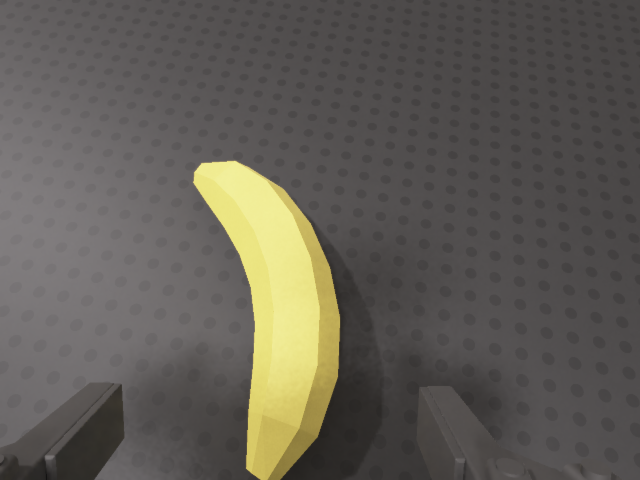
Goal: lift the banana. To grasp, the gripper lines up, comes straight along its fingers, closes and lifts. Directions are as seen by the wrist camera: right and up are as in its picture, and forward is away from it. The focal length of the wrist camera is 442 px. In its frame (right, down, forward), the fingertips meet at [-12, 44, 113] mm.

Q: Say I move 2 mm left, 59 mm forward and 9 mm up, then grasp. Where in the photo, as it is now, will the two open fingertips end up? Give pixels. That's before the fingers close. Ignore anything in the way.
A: [186, 329] and [380, 331]

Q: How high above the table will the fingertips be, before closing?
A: 15 mm

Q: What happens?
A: It's held firmly, and lifts cleanly.

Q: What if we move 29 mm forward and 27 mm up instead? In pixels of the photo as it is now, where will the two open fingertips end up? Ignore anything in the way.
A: [164, 292] and [397, 295]

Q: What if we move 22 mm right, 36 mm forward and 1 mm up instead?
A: [235, 365] and [458, 367]

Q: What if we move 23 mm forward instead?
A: [157, 381] and [401, 384]

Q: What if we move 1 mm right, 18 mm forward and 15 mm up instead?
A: [153, 335] and [406, 338]

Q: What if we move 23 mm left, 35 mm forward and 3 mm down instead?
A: [100, 380] and [325, 382]

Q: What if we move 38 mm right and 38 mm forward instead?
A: [286, 367] and [505, 370]
